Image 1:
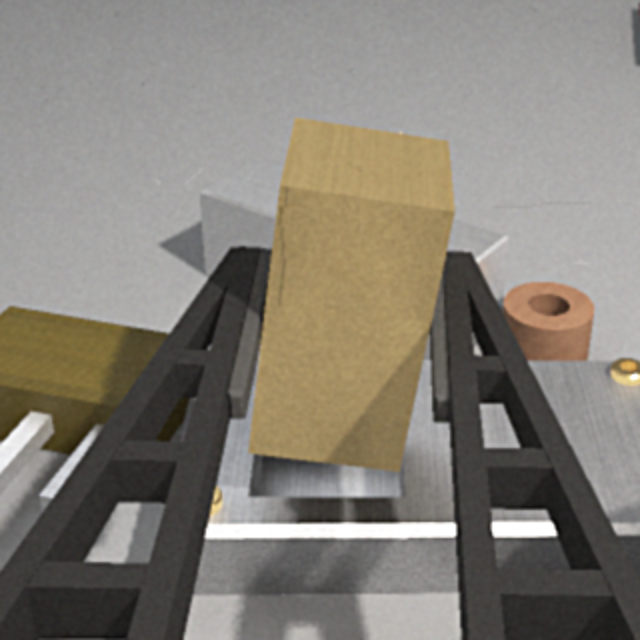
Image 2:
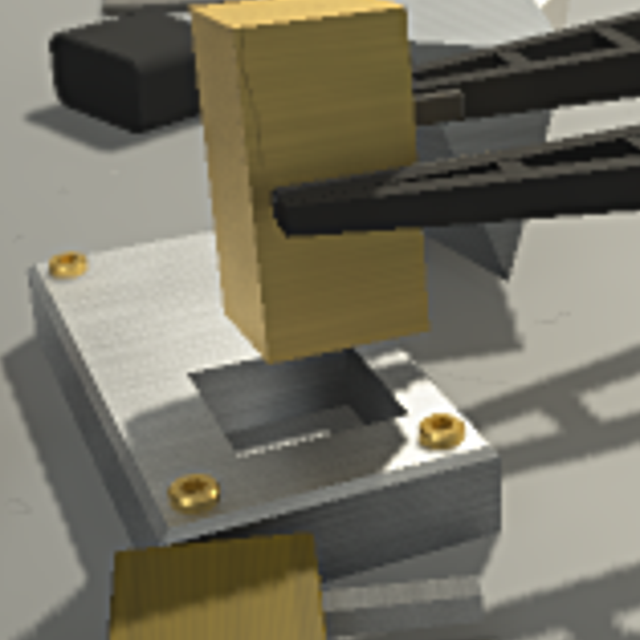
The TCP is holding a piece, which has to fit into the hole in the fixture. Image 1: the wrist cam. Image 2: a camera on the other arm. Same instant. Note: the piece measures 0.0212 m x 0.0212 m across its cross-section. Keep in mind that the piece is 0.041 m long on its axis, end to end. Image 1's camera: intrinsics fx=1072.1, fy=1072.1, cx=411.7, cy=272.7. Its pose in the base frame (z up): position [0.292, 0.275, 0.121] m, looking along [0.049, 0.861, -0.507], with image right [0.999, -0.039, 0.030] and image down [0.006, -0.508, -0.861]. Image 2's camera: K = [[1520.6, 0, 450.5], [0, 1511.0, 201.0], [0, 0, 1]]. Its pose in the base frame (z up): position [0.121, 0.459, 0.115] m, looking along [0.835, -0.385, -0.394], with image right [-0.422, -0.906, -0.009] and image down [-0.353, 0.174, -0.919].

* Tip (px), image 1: (328, 415)
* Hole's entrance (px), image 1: (328, 446)
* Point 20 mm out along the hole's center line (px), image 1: (327, 339)
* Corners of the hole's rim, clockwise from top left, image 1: (260, 401), (400, 401), (405, 496), (247, 497)
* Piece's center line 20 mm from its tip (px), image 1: (347, 301)
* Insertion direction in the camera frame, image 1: [-0.03, 0.86, 0.51]
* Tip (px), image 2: (323, 321)
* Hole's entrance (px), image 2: (295, 393)
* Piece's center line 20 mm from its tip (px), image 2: (310, 174)
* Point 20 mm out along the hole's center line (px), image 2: (287, 256)
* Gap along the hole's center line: 10 mm
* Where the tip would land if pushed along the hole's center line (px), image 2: (326, 385)
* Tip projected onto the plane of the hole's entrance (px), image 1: (329, 465)
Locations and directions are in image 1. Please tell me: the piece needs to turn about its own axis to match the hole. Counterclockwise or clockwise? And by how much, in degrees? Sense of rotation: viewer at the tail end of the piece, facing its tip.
Counterclockwise, 2 deg
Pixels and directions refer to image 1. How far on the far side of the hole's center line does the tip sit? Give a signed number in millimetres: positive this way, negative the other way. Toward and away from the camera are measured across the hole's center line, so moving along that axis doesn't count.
-4
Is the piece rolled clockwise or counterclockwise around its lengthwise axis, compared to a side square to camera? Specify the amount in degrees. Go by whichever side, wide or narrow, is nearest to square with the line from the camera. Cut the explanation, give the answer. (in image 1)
Counterclockwise, 2 deg
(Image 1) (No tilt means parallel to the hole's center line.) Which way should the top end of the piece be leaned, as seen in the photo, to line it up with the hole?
Left
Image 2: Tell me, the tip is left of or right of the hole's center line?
Right
